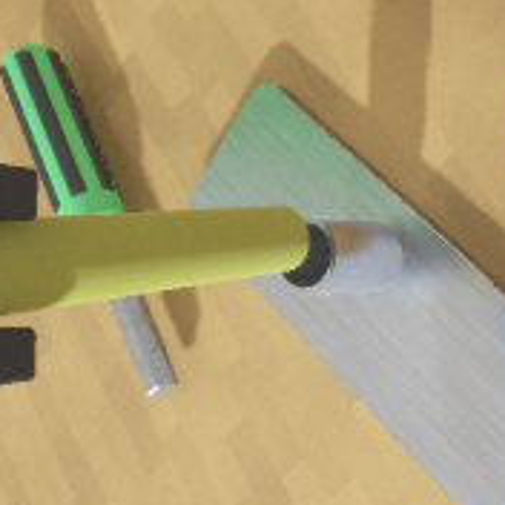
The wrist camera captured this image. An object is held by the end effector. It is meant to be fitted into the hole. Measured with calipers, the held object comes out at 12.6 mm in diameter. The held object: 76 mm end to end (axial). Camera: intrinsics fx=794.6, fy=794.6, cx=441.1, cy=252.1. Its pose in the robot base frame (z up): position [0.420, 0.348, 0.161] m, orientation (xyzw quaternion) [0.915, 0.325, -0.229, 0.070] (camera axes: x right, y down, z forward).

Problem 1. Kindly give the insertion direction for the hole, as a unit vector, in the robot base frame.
[0.00, 0.00, -1.00]
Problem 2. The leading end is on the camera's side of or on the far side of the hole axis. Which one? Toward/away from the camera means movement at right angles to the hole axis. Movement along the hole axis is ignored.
camera's side
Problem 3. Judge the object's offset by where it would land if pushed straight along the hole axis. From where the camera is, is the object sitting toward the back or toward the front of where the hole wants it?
front
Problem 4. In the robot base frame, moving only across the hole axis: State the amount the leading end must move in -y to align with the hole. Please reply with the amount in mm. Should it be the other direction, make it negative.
4.1
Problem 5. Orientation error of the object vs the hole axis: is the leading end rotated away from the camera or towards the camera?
towards
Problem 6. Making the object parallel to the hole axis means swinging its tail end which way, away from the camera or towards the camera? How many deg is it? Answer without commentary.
2 degrees towards
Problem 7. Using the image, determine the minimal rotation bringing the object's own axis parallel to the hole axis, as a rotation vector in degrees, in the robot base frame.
[-6, -2, 0]
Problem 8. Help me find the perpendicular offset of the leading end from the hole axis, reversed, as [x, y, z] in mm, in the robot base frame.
[-0.3, -4.1, 0.0]
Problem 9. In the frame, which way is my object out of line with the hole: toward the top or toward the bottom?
top
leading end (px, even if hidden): (286, 237)
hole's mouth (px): (303, 254)
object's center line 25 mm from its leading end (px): (185, 248)
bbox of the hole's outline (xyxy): [277, 221, 331, 287]
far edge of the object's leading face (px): (265, 236)
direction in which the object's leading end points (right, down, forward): [0.49, -0.08, 0.87]
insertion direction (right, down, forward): [0.47, 0.02, 0.88]
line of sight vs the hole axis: 38 degrees
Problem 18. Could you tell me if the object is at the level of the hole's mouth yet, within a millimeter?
no
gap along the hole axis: 9.0 mm
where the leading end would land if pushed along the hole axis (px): (315, 239)
